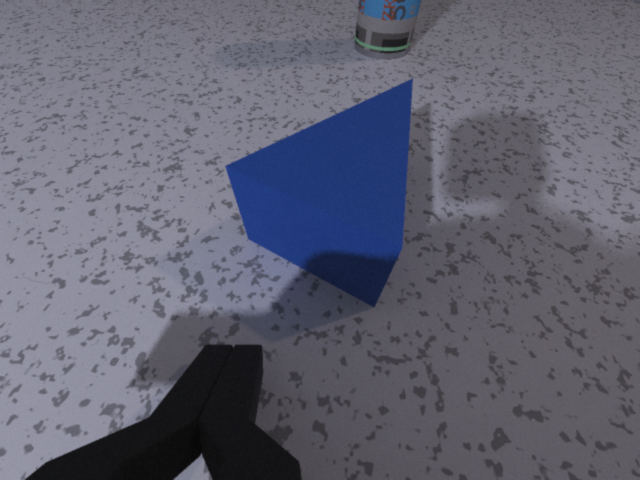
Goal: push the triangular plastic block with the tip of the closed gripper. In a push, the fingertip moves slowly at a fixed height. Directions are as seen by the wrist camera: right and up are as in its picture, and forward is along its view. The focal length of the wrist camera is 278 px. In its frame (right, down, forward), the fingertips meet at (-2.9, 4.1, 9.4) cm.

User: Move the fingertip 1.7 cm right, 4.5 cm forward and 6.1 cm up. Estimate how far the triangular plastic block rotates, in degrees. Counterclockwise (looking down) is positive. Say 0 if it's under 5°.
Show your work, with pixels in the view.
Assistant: The push goes from (234, 360) to (295, 199).
In the view, it goes mostly up.
The center of mass is at (346, 189). Projected to the push's height, it's at (343, 211).
The push's line passes left of the center of mass.
Pushing up, left of the center of mass, turns it clockwise.
Answer: -29
